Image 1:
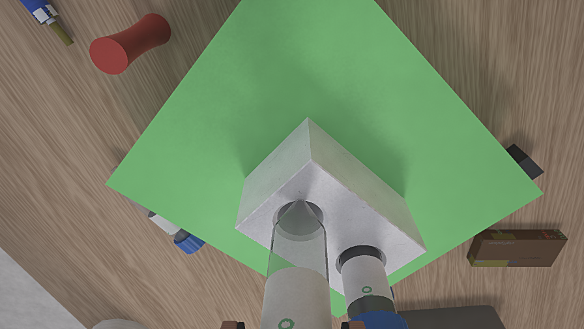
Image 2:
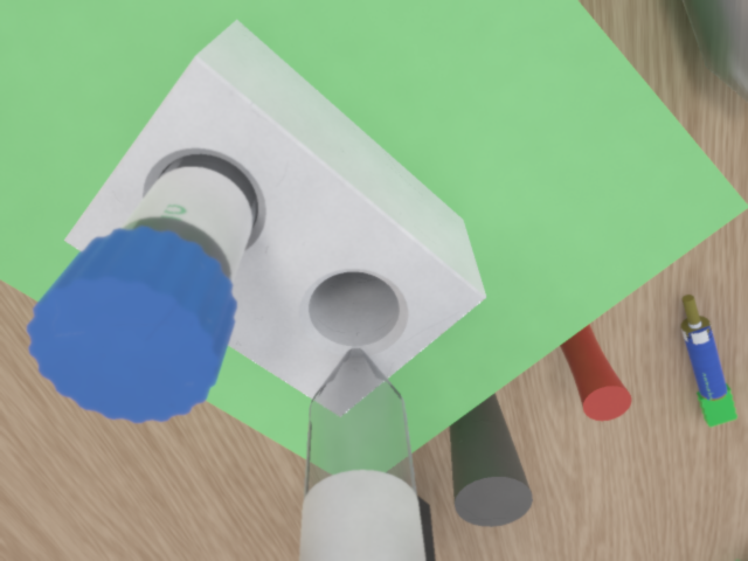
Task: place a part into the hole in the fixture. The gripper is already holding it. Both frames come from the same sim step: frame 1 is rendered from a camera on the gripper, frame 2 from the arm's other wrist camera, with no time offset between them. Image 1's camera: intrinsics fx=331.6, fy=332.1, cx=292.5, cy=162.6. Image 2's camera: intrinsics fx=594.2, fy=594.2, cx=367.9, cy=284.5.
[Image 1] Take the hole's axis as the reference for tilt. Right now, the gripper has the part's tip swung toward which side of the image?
Right
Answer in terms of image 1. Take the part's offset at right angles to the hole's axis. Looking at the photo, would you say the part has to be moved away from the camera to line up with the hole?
Yes
